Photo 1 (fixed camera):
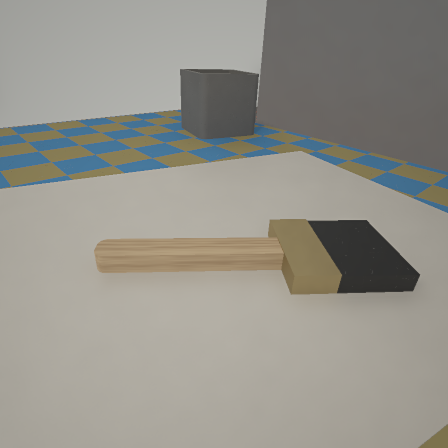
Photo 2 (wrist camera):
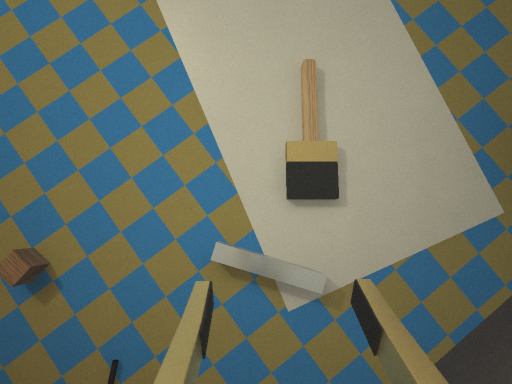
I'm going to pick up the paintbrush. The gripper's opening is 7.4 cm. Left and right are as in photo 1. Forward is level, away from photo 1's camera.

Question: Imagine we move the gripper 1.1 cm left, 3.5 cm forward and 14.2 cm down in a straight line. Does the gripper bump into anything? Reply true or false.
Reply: false
